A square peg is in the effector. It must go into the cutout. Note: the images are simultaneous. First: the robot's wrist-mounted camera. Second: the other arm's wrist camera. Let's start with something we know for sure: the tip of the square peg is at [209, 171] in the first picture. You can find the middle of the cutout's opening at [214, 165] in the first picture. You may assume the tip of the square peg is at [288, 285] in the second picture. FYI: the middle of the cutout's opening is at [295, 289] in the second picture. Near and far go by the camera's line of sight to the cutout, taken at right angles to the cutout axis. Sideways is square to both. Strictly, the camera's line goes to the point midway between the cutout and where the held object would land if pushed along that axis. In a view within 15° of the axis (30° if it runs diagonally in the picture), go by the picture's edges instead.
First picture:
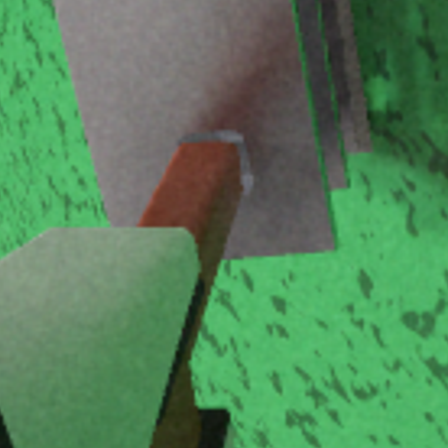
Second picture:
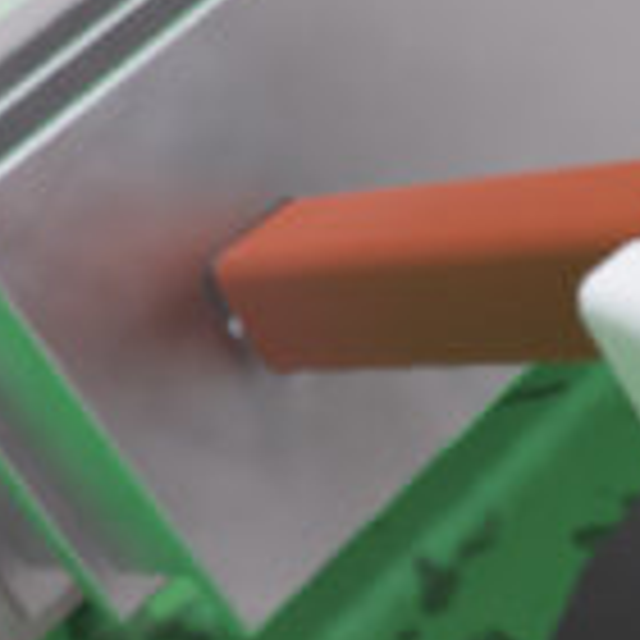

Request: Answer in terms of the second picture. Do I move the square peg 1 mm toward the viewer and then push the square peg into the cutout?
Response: Not yet. That move goes the wrong way. Swing the square peg's rear end 5° toward the viewer, pivoting on its tip. Turn it 4° anticlockwise, as seen from its rear end. Shift the square peg 1 mm away from the viewer. Then slide it straight in.

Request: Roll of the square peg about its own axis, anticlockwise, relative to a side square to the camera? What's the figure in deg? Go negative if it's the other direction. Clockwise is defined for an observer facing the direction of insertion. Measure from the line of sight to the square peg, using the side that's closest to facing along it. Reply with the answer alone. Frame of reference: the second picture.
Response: +30
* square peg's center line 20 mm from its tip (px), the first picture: [187, 224]
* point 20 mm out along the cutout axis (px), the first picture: [185, 228]
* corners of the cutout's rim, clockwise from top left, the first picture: [172, 135], [242, 128], [256, 194], [187, 200]
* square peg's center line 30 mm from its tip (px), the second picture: [537, 266]
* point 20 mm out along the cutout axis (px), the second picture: [430, 274]
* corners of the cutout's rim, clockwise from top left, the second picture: [192, 276], [307, 177], [394, 301], [283, 403]
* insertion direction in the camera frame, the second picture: [-0.58, 0.19, 0.79]
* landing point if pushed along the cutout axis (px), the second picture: [283, 286]
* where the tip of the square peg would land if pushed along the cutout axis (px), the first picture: [210, 169]

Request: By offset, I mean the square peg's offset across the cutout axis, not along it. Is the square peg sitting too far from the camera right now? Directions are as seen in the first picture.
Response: Yes

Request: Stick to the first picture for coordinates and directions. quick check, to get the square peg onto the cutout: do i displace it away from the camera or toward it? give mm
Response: toward the camera, 1 mm
